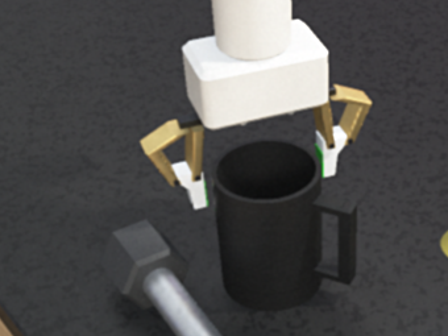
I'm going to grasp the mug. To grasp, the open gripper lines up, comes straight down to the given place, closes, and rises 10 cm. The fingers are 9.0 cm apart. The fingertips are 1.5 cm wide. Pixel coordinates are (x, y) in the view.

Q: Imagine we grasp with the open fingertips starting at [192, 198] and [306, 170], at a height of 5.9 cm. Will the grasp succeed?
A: No
